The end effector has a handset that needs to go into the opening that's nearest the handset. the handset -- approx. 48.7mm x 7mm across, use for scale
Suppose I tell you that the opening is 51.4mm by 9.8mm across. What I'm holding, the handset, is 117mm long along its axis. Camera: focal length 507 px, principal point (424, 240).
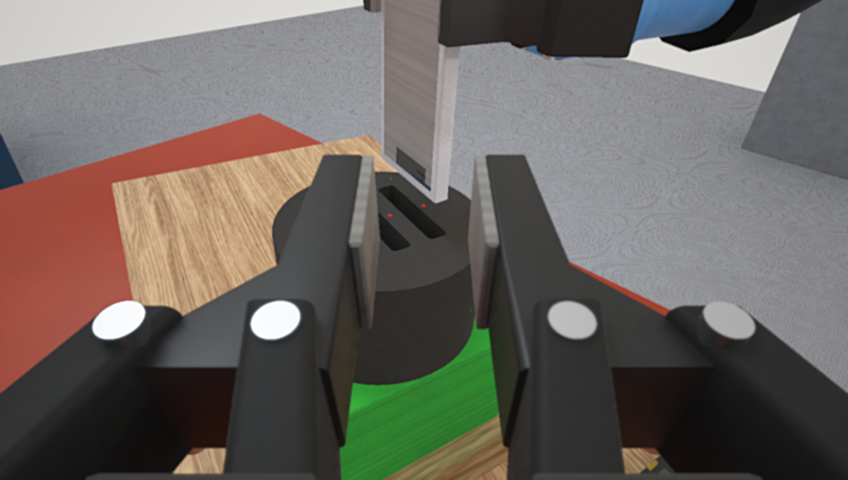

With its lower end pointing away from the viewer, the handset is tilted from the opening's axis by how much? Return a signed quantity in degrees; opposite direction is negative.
0
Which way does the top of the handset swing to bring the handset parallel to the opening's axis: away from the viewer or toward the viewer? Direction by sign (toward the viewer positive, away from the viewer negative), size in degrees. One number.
0
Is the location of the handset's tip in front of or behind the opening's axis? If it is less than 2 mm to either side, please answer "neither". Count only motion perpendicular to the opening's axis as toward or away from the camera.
neither
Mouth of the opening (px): (410, 210)
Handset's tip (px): (412, 179)
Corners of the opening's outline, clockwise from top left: (376, 189), (392, 184), (448, 234), (430, 240)
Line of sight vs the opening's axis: 58°
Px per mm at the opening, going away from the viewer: 1.1
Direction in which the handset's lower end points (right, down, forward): [-0.05, 0.81, 0.58]
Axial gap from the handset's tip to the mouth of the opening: 17 mm
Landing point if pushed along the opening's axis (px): (411, 210)
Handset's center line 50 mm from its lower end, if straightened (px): (416, 71)
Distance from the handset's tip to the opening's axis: 1 mm
